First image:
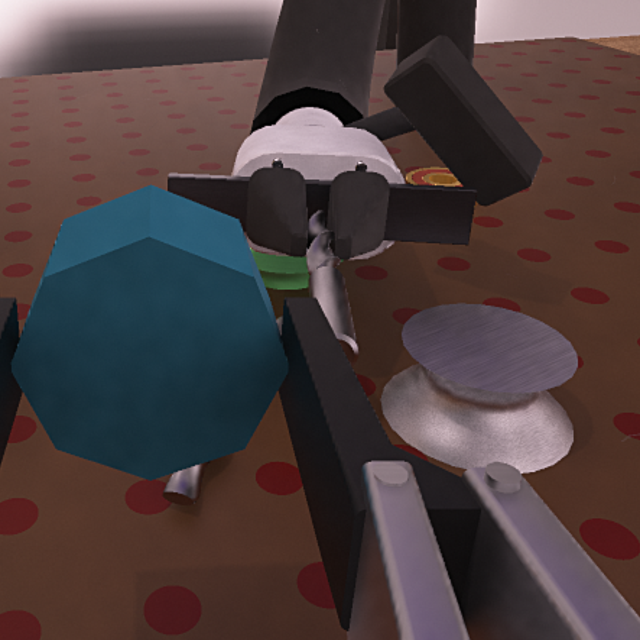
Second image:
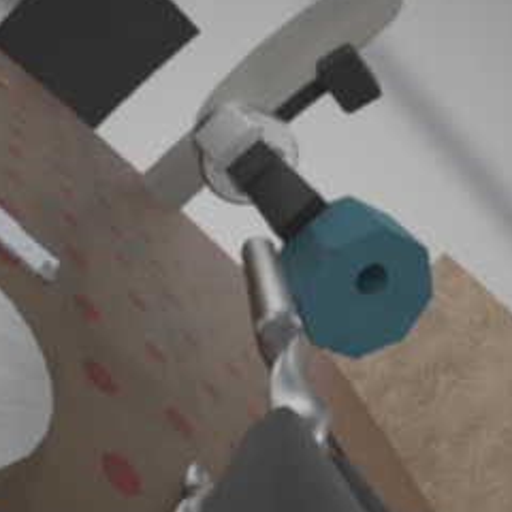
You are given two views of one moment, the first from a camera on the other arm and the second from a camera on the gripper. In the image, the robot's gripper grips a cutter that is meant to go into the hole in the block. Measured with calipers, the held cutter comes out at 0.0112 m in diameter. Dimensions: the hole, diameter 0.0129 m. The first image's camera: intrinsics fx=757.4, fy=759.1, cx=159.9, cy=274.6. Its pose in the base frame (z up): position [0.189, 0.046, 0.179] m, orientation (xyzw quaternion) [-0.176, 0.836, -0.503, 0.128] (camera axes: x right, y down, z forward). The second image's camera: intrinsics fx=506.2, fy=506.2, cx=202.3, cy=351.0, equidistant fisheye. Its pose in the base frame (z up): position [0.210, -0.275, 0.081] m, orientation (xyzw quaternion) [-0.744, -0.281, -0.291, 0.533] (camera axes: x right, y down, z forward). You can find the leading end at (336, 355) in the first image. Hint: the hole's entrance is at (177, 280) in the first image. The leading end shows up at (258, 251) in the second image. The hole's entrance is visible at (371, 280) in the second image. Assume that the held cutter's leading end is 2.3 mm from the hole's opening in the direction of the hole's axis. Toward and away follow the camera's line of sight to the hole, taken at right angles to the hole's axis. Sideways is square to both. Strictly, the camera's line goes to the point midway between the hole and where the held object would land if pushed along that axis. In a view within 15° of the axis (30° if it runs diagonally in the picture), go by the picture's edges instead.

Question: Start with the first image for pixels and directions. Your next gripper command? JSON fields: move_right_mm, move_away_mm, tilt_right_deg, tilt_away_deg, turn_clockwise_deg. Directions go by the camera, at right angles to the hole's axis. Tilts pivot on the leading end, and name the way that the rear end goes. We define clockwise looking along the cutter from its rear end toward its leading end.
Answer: {"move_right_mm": -32.6, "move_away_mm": -31.7, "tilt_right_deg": -8, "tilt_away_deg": -6, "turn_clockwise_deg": 0}
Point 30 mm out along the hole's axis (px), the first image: (175, 234)
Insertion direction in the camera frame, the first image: [0.00, 0.41, -0.91]
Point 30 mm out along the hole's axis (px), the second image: (410, 327)
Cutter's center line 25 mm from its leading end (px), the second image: (267, 285)
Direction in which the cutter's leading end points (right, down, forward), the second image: [0.00, -0.54, 0.84]
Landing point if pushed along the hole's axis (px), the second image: (256, 248)
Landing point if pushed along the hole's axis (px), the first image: (338, 359)
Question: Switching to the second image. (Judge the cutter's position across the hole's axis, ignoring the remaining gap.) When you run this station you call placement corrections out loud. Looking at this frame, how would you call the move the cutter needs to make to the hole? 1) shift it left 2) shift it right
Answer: 2
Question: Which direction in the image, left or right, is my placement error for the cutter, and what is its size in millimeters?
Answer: Left, 25 mm
